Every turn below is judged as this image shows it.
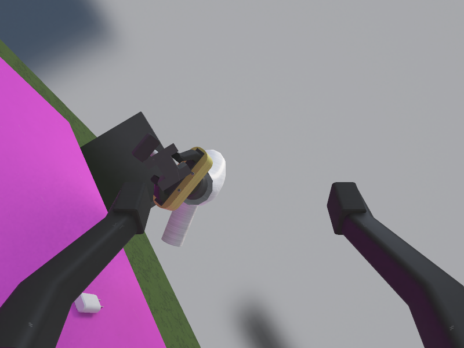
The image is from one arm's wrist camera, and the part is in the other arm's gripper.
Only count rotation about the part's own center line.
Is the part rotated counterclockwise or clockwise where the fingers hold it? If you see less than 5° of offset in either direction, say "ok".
clockwise
